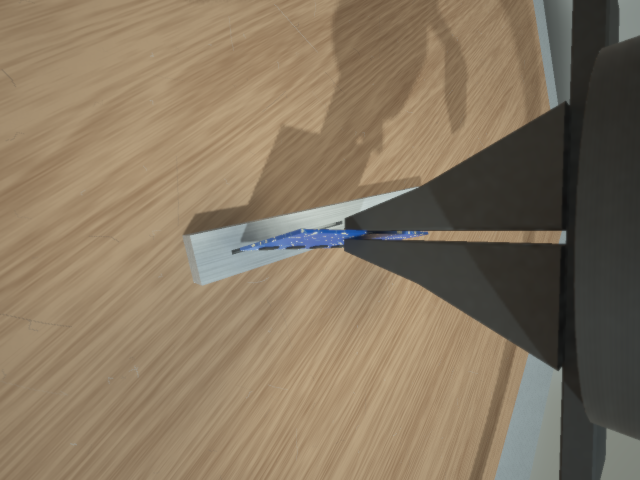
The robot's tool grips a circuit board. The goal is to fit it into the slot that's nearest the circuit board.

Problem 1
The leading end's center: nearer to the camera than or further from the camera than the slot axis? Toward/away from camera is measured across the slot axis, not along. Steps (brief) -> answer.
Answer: Leading end at (305, 247), slot at (295, 235)
Gap along the axis ≈ 5.8 mm
Pushed straight in, it lands at (299, 247)
Its miss has a component of 4.6 px further from the camera
Scale that way ≈ 1.46 px/mm
Offset = 4.6 / 1.46 = 3.2 mm
=> further
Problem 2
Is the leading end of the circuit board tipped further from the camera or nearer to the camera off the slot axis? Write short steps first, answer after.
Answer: Leading end at (305, 247)
50 mm back along its center line: (374, 232)
If it were straight, that would be at (379, 252)
The difference has a component of 4.0 px nearer to the camera
At about 1.54 px/mm, that's 4.0 / 1.54 = 2.6 mm
Its rear end leans asin(2.6 / 50) = 3° that way, so its leading end points further from the camera
=> further
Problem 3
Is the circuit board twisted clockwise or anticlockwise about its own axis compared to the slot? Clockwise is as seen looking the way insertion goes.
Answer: clockwise
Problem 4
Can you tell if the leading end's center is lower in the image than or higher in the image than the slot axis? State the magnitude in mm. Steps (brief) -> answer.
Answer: Leading end at (305, 247), slot at (295, 235)
Gap along the axis ≈ 5.8 mm
Pushed straight in, it lands at (299, 247)
Its miss has a component of 11.8 px toward the bottom of the picture
Scale that way ≈ 1.8 px/mm
Offset = 11.8 / 1.8 = 6.6 mm
=> 6.6 mm lower
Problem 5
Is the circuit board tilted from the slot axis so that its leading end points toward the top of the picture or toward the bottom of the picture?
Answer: down
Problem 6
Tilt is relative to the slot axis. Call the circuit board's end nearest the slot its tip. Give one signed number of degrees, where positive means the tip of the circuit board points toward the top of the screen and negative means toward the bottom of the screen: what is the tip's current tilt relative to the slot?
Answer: -9
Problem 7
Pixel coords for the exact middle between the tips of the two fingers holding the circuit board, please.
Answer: (353, 234)
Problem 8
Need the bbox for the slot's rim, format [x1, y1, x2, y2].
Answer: [233, 220, 341, 254]
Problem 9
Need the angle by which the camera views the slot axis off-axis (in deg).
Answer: 35
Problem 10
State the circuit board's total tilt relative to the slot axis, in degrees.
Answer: 10
